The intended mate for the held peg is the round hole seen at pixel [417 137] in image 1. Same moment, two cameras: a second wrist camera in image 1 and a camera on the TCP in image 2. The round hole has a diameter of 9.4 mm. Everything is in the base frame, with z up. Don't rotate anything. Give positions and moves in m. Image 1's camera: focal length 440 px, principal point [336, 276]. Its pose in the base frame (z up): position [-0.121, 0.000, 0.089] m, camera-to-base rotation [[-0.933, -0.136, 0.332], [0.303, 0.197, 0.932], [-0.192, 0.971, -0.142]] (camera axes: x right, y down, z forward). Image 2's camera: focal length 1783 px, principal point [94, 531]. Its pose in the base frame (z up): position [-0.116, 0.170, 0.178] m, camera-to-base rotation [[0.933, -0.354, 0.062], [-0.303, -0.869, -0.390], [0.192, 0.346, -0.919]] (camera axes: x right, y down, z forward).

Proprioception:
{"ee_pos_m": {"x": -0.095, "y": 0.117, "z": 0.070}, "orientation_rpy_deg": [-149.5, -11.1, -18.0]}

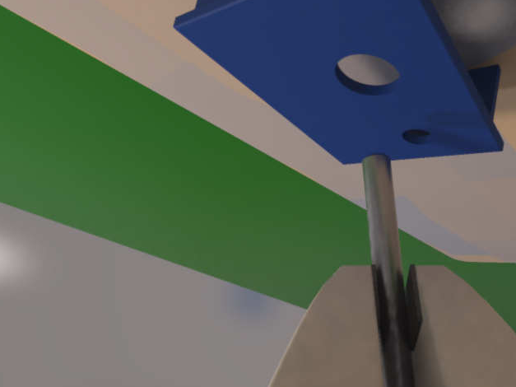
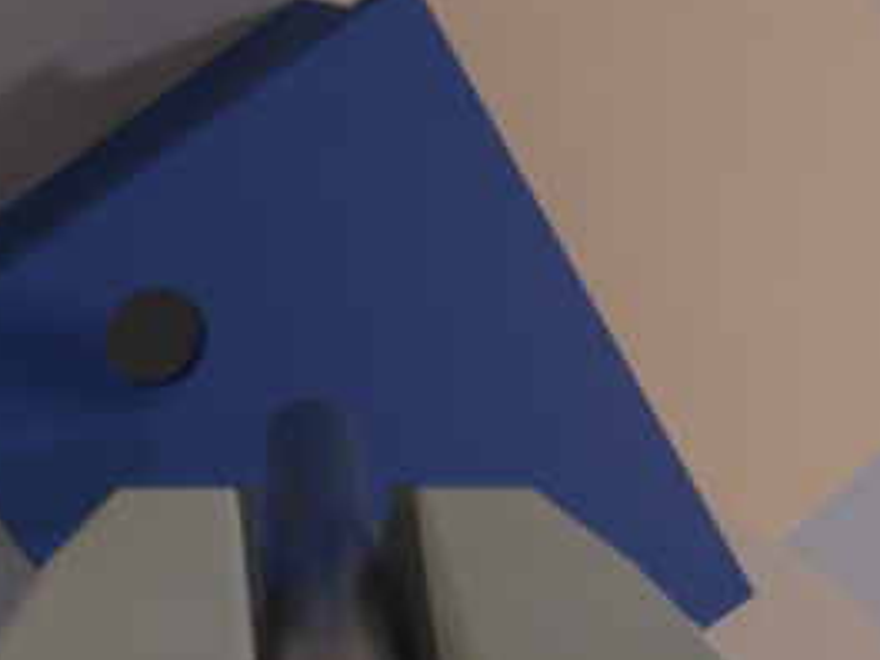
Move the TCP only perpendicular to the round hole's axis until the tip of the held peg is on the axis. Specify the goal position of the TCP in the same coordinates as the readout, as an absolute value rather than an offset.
{"x": -0.104, "y": 0.127, "z": 0.070}

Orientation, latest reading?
[-149.5, -11.1, -18.0]
